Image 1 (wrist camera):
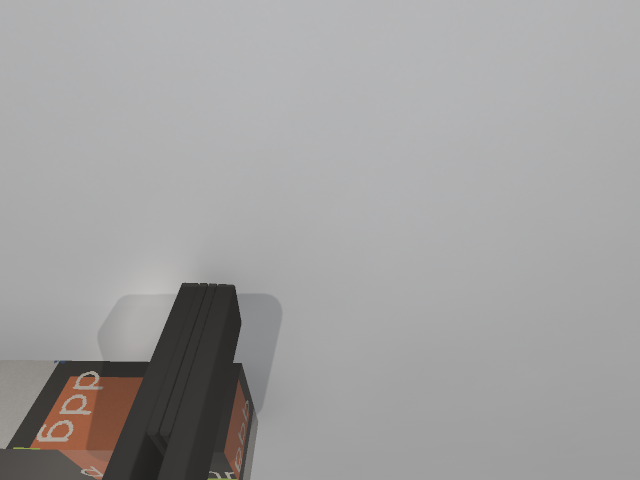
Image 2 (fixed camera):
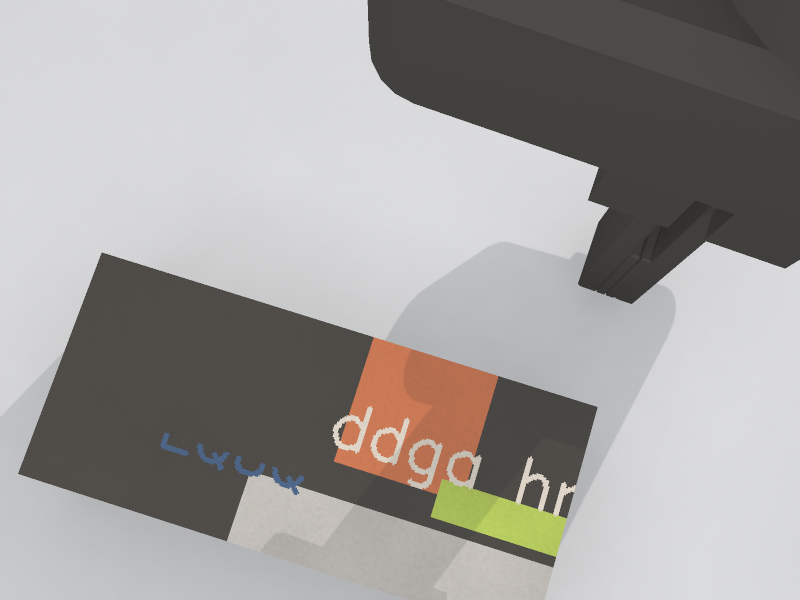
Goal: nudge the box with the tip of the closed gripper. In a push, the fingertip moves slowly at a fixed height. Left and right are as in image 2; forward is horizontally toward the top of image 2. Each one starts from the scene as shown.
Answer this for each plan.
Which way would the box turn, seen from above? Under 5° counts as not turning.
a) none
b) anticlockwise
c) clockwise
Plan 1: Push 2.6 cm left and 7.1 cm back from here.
c
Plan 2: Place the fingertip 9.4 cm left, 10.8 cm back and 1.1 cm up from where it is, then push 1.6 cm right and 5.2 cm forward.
a
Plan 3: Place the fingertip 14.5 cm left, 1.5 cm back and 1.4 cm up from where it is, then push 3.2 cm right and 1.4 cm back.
a
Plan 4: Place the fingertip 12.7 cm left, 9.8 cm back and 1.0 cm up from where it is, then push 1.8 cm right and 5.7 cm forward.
c
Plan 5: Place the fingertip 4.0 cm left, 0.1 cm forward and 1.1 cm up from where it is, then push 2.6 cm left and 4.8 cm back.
c
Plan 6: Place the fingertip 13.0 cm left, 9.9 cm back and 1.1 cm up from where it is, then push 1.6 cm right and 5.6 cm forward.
c
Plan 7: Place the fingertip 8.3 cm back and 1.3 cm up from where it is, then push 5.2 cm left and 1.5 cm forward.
c
